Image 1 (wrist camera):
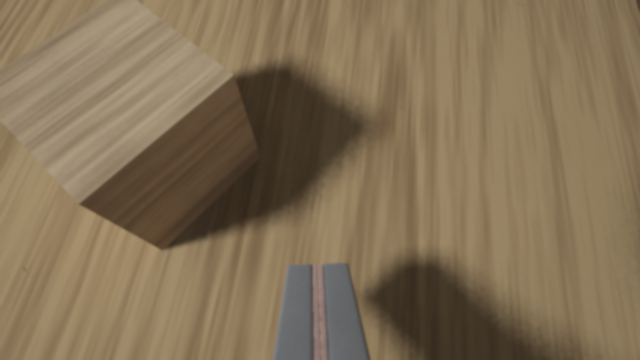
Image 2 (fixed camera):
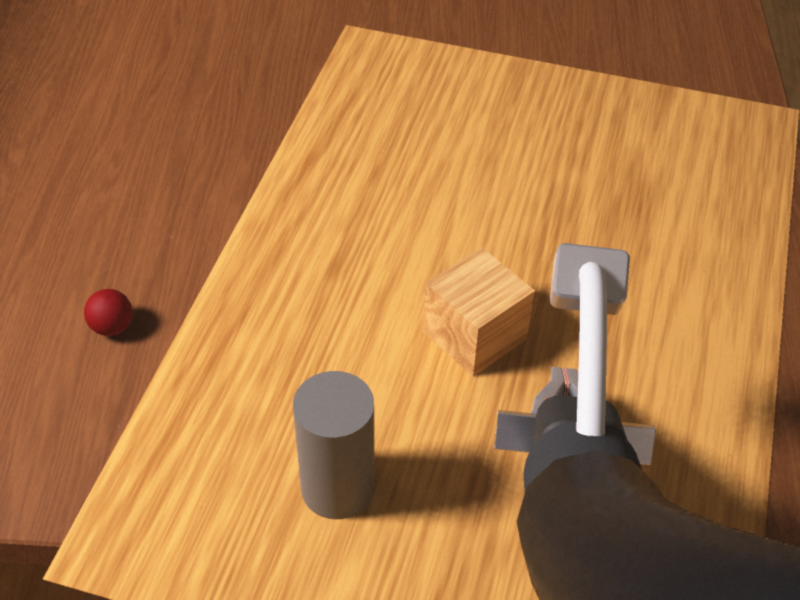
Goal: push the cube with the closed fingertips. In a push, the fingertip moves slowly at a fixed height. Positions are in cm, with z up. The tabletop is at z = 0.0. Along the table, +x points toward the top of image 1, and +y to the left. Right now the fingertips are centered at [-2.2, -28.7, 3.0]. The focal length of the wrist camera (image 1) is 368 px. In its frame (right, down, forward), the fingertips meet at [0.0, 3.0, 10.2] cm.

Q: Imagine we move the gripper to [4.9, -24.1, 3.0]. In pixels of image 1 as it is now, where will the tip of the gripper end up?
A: [188, 81]

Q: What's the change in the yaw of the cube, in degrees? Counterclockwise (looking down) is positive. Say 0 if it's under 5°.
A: 35
